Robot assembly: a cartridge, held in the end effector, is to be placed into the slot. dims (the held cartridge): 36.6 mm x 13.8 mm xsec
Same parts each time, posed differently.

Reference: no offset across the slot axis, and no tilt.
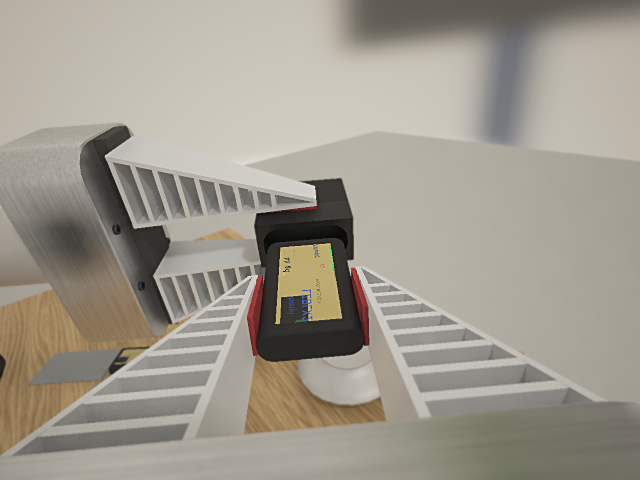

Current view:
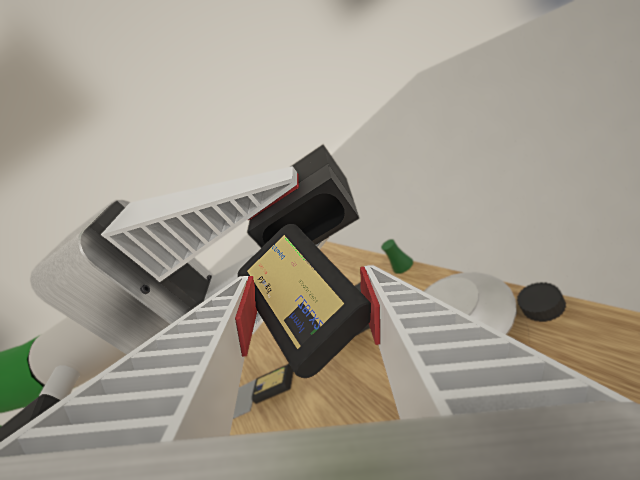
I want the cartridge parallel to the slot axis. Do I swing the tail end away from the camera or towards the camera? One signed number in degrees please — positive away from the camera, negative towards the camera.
-2
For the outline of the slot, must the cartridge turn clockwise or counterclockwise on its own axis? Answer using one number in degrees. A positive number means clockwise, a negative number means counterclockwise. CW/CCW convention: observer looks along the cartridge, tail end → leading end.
1
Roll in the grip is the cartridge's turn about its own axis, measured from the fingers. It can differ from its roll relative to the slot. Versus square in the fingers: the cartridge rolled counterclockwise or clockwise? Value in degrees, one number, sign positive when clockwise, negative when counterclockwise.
-30
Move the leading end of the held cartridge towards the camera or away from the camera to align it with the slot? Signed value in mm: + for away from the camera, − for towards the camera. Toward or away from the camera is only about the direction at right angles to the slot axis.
-11.8
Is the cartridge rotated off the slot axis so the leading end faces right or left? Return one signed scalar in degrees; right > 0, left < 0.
-28

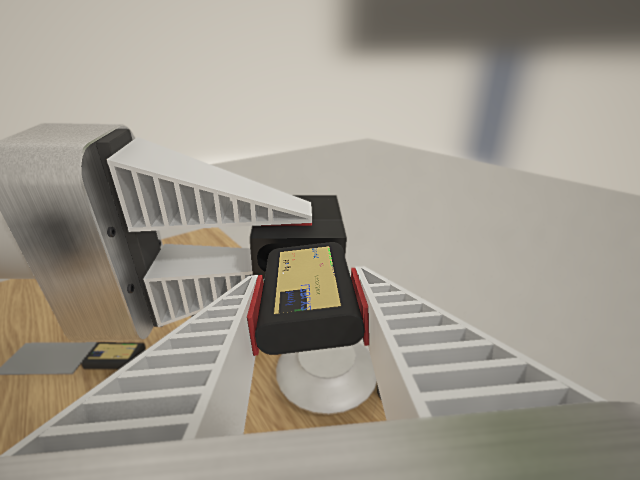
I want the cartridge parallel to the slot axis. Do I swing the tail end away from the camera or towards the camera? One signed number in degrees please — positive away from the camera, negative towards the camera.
8
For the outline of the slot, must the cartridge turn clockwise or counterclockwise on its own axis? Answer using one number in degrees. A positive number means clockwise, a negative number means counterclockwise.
7
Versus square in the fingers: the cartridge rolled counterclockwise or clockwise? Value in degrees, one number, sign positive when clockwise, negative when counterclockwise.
-2
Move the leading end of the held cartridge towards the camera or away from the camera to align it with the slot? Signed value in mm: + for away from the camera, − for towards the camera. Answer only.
5.4
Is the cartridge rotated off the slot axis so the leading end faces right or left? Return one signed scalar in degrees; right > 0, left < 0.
0

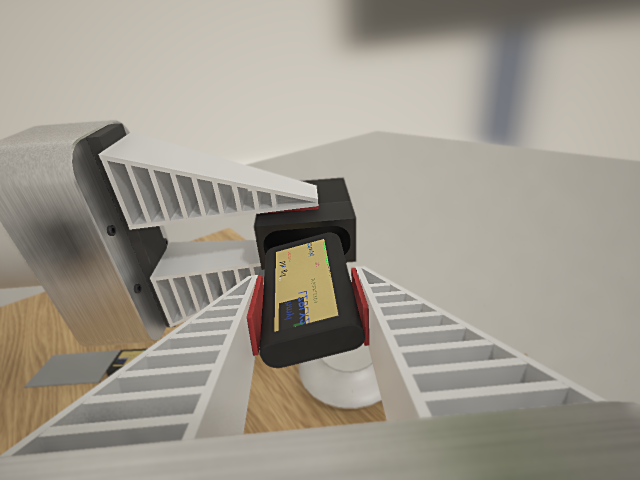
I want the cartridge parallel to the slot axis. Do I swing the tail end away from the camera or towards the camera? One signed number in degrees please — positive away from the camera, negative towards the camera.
-1
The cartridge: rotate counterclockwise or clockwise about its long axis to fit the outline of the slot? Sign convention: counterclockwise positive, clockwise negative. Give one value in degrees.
-12
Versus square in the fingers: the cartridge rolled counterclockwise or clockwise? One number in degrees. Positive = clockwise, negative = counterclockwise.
-12
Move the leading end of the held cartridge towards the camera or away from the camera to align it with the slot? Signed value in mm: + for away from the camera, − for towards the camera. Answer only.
-1.8
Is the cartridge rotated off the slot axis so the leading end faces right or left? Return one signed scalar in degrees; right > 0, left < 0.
-2

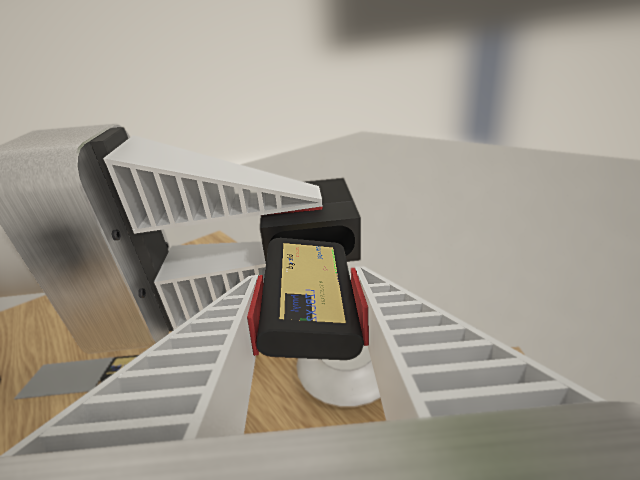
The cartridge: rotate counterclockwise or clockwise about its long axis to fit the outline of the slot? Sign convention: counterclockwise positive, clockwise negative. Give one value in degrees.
12
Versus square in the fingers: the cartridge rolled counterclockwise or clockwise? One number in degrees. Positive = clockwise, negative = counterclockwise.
12
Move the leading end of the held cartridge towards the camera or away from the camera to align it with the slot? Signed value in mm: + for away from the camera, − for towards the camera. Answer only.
-1.0
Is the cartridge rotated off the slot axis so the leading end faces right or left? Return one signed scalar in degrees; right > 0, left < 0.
2

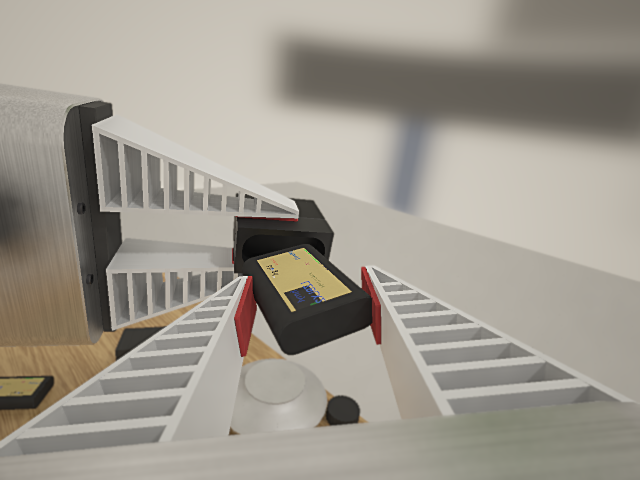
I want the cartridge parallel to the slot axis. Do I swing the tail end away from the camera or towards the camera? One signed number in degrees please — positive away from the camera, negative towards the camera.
4
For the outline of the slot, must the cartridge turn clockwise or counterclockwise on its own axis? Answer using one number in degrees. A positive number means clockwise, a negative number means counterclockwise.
14
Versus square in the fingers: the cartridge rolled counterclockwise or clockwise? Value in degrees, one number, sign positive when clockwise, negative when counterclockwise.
-2
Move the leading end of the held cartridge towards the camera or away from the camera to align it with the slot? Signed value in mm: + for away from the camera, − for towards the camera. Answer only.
-0.6
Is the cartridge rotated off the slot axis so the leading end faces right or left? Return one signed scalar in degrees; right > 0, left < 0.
-12
